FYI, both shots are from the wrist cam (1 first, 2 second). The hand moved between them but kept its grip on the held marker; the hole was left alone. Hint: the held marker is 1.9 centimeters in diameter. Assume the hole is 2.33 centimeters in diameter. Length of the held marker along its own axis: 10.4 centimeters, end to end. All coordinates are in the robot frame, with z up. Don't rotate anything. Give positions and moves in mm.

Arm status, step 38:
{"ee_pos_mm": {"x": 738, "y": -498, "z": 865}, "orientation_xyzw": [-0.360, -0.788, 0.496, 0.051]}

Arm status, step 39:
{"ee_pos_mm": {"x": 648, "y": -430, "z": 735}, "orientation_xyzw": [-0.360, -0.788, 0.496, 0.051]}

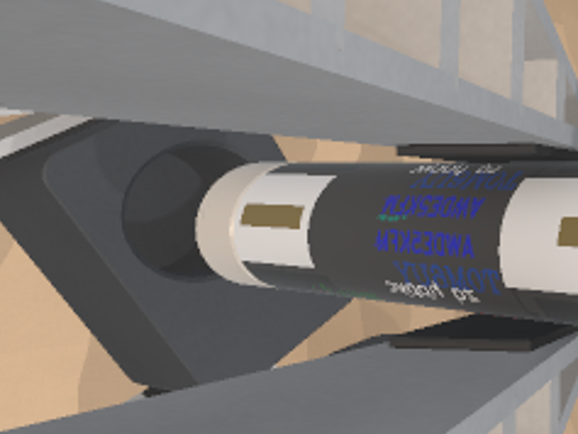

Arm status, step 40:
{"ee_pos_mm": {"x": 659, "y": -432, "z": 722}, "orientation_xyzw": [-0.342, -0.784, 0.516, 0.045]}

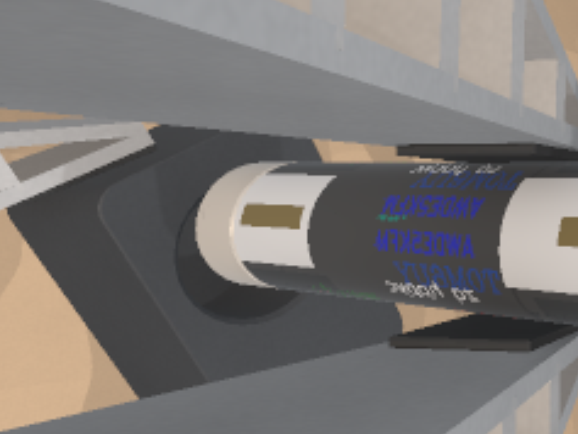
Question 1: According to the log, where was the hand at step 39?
{"x": 648, "y": -430, "z": 735}
